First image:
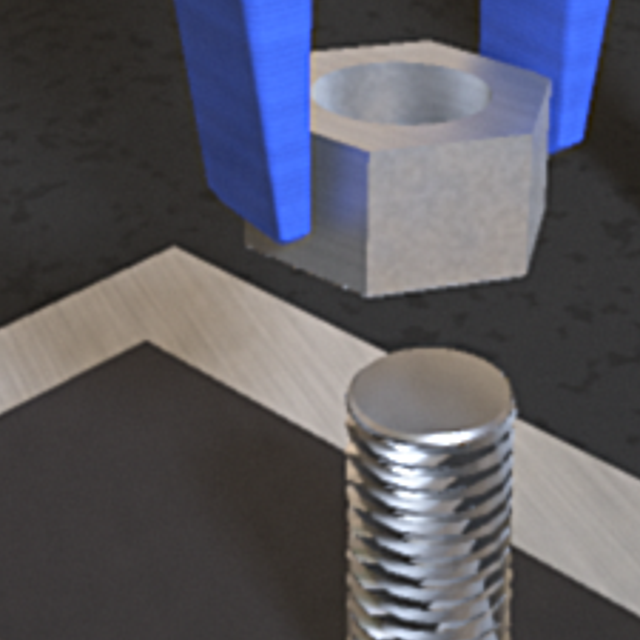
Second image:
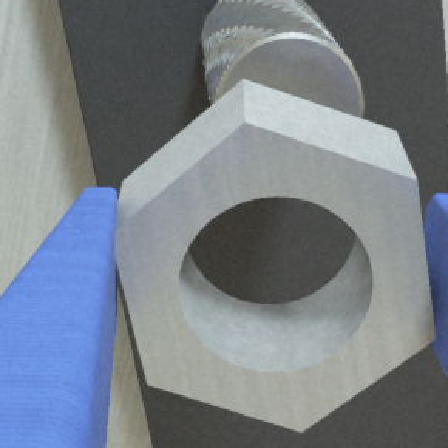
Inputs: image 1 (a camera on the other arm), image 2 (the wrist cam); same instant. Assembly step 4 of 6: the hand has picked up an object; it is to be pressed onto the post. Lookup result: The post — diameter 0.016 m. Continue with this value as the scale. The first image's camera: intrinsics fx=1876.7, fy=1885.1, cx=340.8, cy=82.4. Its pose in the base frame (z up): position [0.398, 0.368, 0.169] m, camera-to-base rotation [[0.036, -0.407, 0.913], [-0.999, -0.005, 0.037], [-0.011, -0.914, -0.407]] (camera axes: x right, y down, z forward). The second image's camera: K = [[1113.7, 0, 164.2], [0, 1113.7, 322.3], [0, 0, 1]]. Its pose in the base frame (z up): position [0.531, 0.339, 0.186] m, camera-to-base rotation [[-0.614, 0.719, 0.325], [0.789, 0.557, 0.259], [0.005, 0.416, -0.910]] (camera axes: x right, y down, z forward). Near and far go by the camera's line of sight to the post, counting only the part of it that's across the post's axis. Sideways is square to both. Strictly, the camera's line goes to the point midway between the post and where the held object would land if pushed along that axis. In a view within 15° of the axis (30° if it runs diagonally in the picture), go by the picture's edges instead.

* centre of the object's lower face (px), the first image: (398, 229)
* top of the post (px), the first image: (430, 390)
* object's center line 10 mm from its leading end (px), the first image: (400, 129)
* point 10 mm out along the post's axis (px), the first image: (431, 295)
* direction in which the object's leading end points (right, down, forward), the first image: [-0.01, 0.94, 0.34]
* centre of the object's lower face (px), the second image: (270, 227)
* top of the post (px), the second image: (289, 109)
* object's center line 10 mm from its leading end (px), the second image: (273, 270)
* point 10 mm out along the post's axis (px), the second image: (300, 134)
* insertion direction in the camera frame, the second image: [-0.01, -0.42, 0.91]
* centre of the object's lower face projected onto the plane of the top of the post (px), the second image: (259, 188)
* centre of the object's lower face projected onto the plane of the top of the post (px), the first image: (398, 341)
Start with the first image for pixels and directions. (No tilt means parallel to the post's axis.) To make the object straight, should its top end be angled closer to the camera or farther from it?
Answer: It should be angled closer to the camera.
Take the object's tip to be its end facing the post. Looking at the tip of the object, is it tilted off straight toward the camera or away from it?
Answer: Toward
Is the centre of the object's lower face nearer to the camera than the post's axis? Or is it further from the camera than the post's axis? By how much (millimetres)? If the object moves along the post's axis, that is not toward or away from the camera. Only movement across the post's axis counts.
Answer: 8.4 mm further
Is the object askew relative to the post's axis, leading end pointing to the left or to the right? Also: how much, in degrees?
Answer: 1.1 degrees left
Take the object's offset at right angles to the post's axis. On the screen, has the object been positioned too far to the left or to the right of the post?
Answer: It has been positioned too far to the left.
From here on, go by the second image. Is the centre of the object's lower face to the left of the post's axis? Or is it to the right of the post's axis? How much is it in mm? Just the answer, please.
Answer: 5.5 mm left
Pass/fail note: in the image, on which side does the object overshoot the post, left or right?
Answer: Left
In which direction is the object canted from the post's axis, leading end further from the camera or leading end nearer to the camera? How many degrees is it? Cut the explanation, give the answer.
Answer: 1.2 degrees nearer
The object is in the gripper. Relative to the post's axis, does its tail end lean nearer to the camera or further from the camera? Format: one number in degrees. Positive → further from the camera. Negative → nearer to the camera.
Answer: 1.2
